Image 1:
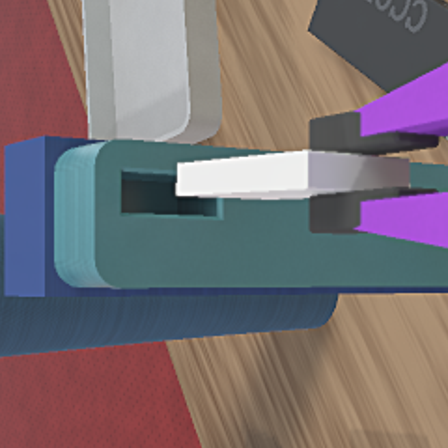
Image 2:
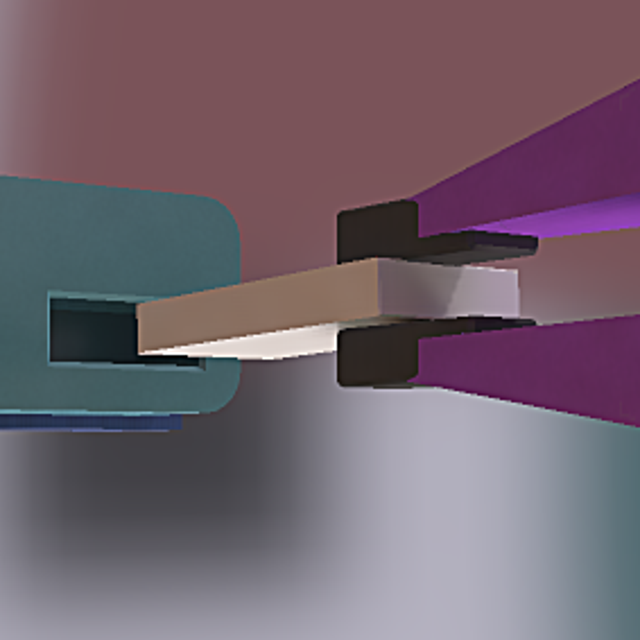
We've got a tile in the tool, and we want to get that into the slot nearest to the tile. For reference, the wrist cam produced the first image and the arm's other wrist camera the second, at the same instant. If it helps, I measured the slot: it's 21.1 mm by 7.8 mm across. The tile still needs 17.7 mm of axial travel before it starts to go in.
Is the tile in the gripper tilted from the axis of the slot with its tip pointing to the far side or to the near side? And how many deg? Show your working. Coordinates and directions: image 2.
Tip at (204, 332)
30 mm back along its center line: (376, 304)
If it were straight, that would be at (363, 315)
The difference has a component of 14.8 px to the far side
At about 7.76 px/mm, that's 14.8 / 7.76 = 1.9 mm
Its rear end leans asin(1.9 / 30) = 4° that way, so its tip points to the near side
Answer: 4° to the near side
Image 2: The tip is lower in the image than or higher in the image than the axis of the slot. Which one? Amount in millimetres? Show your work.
Tip at (204, 332), slot at (129, 332)
Gap along the axis ≈ 17.7 mm
Pushed straight in, it lands at (128, 341)
Its miss has a component of 8.7 px toward the bottom of the picture
Scale that way ≈ 8.09 px/mm
Offset = 8.7 / 8.09 = 1.1 mm
Answer: 1.1 mm lower
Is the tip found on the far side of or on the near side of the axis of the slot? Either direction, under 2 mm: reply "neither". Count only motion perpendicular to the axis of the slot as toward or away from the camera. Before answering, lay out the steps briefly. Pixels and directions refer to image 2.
Image 2: tip at (204, 332), slot at (129, 332)
Image 1: tip at (223, 182), slot at (172, 194)
Let g be the gap along the axis, d the offset away from image 2's camera, and s the offset downward in image 2
s ≈ 1.1 mm
In image 2 it looks 8.6 mm out along the axis: 0.5 g + 0.87 d = 8.6
In image 1 it looks 9.2 mm out along the axis: 0.51 g - 0.86 d + 0.01 s = 9.2
Solving: g = 17.6 mm, d = -0.2 mm
Answer: neither
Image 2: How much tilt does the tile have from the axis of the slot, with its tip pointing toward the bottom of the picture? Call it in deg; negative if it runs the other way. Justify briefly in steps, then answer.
Tip at (204, 332)
30 mm back along its center line: (376, 304)
If it were straight, that would be at (363, 315)
The difference has a component of 9.2 px toward the top of the picture
At about 9.87 px/mm, that's 9.2 / 9.87 = 0.9 mm
Its rear end leans asin(0.9 / 30) = 2° that way, so its tip points toward the bottom of the picture
Answer: 2
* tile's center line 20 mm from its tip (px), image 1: (283, 178)
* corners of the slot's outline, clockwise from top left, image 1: (123, 170), (219, 176), (219, 216), (123, 212)
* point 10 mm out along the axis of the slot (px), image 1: (200, 191)
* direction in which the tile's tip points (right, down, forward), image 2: [-0.62, 0.04, 0.78]
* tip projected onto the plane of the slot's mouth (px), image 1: (173, 188)
